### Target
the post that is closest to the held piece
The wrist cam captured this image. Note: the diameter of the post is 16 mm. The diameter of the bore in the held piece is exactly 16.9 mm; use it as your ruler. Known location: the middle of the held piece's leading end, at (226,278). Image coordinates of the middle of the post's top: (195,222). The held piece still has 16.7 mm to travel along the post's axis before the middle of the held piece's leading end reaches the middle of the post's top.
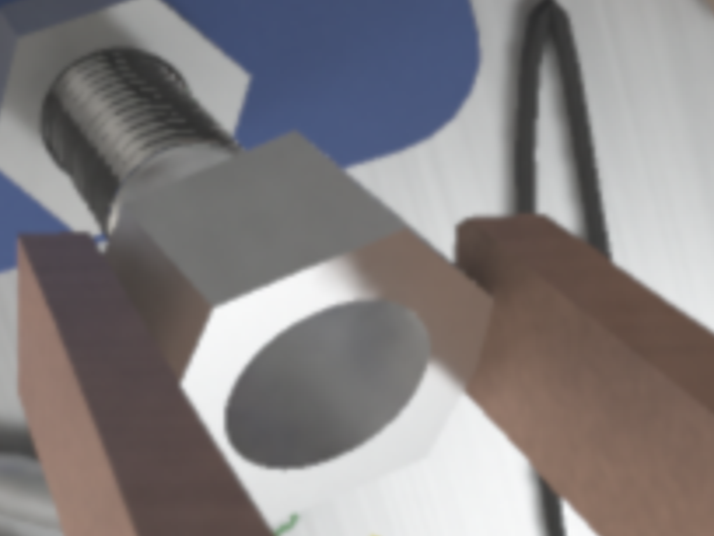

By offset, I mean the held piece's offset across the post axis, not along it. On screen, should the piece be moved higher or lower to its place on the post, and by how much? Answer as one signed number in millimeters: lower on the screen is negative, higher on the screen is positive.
-2 mm

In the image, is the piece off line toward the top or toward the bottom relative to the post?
Toward the top

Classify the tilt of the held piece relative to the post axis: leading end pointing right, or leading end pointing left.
left

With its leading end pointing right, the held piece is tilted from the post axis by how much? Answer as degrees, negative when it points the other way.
-17

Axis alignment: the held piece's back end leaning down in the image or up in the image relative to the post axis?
down

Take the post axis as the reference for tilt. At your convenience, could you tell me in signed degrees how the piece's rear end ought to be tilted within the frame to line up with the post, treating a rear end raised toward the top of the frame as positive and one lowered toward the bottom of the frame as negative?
+13°

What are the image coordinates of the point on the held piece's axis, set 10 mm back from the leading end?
(298,356)

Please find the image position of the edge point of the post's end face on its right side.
(275,225)

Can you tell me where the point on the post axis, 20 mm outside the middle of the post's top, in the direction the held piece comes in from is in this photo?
(267,316)

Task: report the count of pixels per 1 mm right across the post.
11.0

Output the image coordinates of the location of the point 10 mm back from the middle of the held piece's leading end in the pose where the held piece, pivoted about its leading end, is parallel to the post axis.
(267,332)

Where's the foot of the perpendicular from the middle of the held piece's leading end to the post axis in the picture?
(254,299)

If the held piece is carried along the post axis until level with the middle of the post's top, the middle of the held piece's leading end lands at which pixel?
(171,204)
